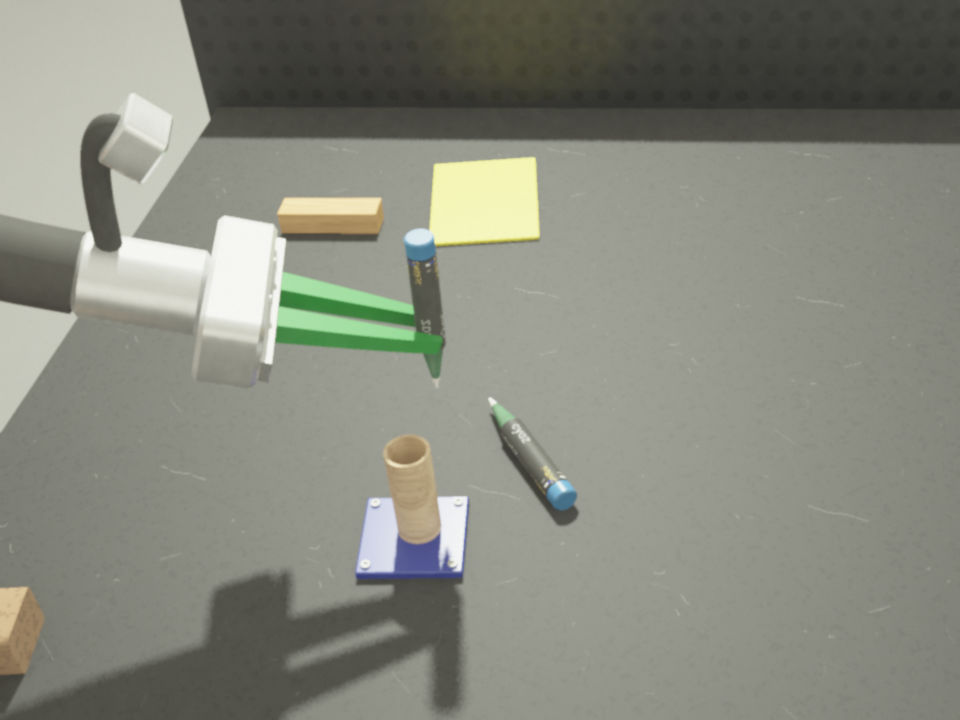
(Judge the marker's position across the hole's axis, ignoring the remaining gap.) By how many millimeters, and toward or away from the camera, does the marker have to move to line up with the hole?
37.7 mm toward the camera.

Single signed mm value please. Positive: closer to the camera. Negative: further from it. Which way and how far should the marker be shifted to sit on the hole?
37.7

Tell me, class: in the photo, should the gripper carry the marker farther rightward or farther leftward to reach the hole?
It should carry it farther leftward.

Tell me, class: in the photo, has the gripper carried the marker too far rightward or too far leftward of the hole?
It has carried it too far rightward.
